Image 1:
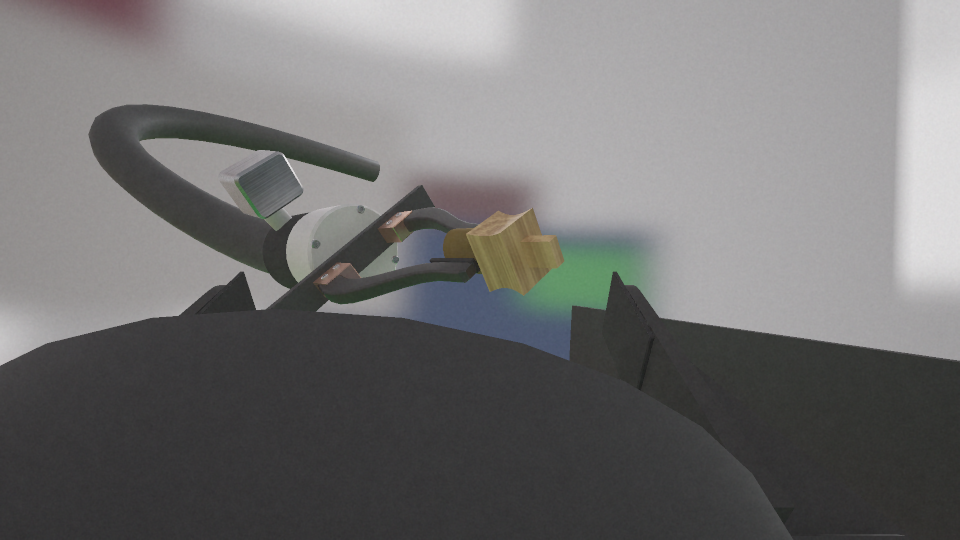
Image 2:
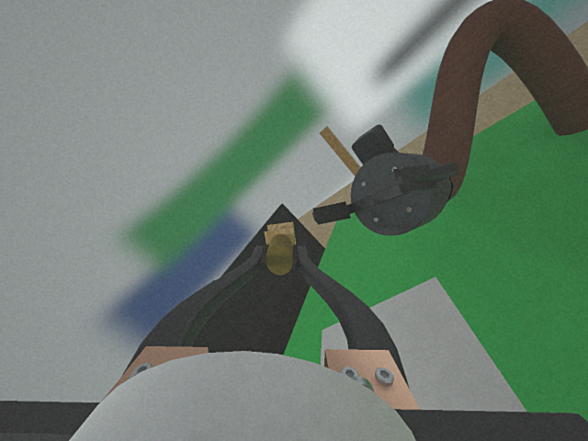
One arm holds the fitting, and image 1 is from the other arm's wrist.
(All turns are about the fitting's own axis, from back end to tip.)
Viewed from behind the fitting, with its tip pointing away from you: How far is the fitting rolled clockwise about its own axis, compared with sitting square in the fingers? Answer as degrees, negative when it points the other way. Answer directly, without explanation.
-7.9
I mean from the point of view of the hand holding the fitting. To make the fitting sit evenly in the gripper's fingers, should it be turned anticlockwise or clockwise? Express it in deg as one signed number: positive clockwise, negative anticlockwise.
7.9
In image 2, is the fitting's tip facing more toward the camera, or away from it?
Away
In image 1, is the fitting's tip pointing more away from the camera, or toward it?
Toward
